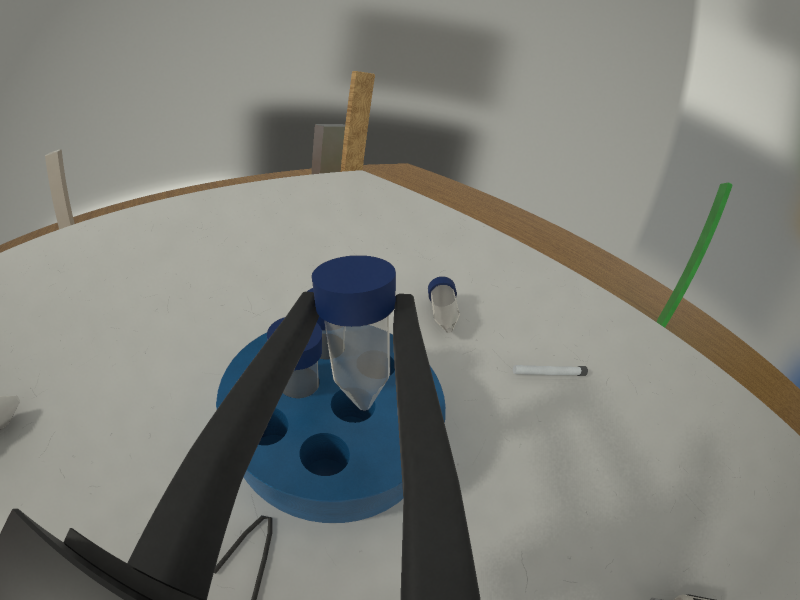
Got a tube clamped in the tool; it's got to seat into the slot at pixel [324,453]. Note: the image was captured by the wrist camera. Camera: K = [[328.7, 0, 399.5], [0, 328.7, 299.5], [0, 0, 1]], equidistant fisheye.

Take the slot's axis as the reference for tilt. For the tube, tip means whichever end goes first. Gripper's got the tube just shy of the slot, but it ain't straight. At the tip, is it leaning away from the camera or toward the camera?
Toward
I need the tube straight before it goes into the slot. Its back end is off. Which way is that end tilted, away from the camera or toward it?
Away from the camera.
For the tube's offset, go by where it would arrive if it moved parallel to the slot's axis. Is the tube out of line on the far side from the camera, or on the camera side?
On the far side from the camera, 16 mm.
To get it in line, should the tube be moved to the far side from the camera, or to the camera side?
To the camera side, 16 mm.
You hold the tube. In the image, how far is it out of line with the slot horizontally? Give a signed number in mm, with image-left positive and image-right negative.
-22 mm
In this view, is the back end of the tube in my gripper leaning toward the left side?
Yes
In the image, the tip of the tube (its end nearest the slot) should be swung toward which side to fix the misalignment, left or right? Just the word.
left
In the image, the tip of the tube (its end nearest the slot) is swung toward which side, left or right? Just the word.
right
